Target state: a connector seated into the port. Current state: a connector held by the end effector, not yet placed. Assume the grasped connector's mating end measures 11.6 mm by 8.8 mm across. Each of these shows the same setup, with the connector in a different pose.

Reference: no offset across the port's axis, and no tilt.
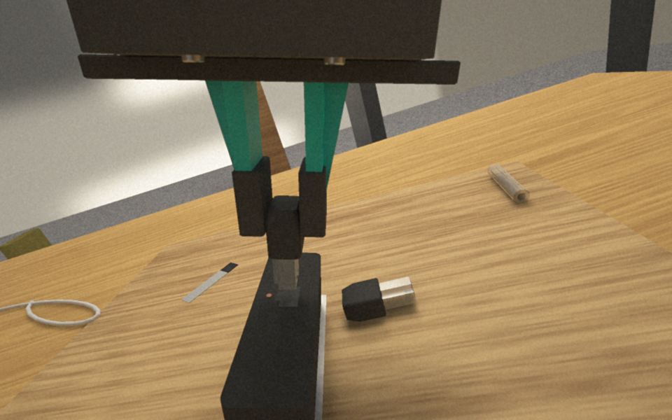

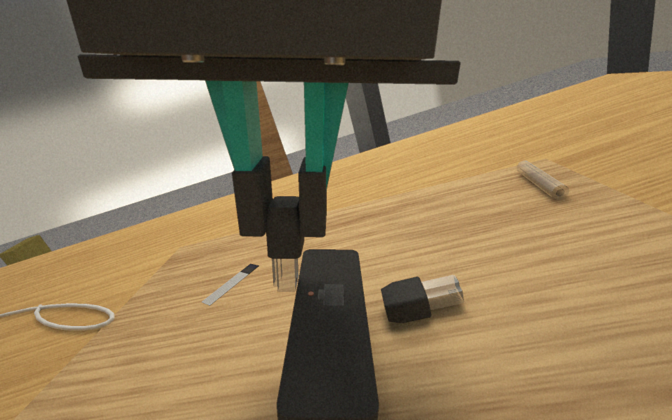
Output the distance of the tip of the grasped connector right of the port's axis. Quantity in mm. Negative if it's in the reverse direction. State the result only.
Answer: -17.1
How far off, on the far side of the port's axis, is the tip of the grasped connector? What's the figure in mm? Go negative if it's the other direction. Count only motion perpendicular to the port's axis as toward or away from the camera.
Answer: 7.1
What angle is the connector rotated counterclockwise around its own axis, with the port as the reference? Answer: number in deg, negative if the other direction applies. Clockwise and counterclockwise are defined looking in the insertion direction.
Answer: 0
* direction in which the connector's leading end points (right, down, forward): [-0.01, 0.94, 0.33]
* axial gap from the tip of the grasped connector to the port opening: 0.5 mm

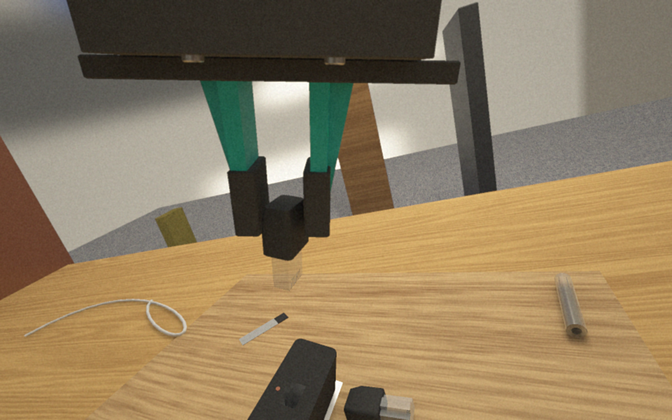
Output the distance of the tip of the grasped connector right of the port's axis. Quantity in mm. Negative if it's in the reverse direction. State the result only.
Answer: 0.3
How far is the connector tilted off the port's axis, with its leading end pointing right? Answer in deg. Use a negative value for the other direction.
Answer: 0
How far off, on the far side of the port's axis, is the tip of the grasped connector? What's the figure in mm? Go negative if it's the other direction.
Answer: 0.1
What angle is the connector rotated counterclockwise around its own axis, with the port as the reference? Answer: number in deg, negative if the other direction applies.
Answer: 0
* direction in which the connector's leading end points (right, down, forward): [-0.02, 0.91, 0.40]
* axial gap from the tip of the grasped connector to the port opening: 66.9 mm

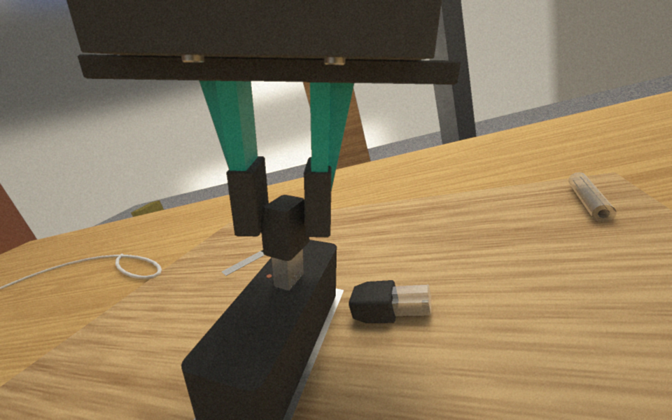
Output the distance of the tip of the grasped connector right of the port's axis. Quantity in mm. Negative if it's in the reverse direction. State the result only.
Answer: 0.1
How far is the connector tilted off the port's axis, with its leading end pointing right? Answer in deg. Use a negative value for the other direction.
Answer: 0
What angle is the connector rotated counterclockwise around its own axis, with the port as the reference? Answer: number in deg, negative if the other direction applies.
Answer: -7
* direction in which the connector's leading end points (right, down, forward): [-0.02, 0.91, 0.42]
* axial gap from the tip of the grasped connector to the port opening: 0.1 mm

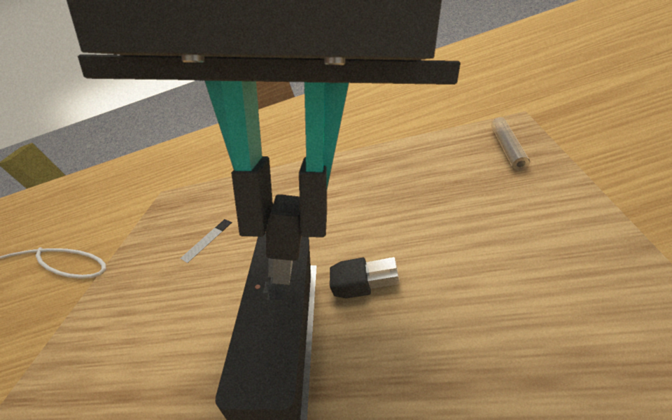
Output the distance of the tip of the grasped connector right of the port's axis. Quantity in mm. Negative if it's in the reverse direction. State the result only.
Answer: 2.9
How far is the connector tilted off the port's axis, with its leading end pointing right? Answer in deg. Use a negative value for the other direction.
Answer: -9
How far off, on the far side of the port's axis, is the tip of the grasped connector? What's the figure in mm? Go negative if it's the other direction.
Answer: -0.8
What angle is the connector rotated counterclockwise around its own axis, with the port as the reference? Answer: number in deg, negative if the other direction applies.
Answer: 0
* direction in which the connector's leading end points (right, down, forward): [-0.14, 0.83, 0.55]
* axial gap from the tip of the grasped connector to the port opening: 9.4 mm

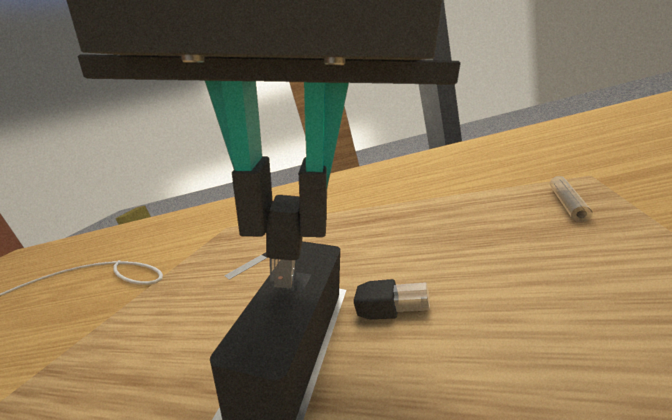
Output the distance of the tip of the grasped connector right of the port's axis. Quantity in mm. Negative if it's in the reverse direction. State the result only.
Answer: -5.9
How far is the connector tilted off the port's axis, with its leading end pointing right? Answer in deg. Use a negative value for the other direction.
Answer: -4
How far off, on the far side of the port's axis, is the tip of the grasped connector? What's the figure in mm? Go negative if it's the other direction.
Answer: -5.7
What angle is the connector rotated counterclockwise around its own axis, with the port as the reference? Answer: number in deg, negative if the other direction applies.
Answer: 14
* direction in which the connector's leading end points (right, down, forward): [-0.09, 0.88, 0.46]
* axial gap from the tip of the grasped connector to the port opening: 6.5 mm

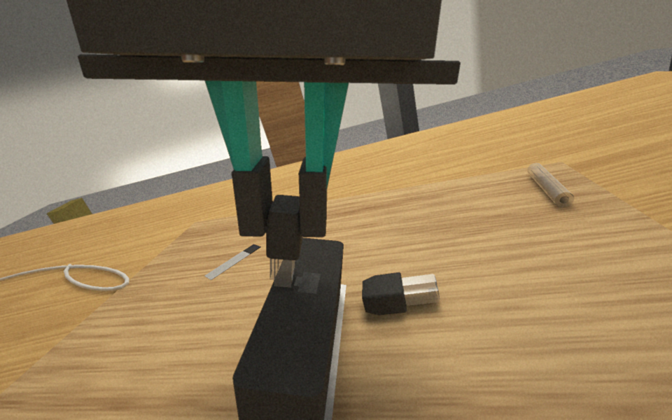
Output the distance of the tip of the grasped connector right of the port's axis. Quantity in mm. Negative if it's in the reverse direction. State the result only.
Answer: -9.9
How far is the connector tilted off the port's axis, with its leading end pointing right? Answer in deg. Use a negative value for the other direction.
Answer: -2
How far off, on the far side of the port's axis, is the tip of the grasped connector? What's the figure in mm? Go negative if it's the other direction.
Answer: 2.9
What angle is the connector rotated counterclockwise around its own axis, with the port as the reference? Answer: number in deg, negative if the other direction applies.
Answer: 6
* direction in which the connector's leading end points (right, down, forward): [-0.10, 0.87, 0.48]
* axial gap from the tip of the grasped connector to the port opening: 0.8 mm

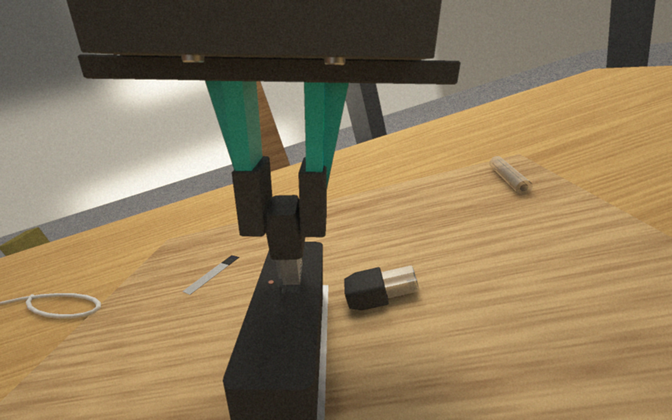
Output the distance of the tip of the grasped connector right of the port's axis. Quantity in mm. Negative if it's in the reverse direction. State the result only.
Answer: 0.4
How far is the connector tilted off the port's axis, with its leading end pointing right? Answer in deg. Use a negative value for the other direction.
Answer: 4
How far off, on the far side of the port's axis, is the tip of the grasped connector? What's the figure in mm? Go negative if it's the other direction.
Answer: 2.2
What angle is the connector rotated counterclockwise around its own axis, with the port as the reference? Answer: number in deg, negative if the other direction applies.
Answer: 0
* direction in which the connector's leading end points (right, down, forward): [0.03, 0.84, 0.55]
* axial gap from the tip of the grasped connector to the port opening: 2.6 mm
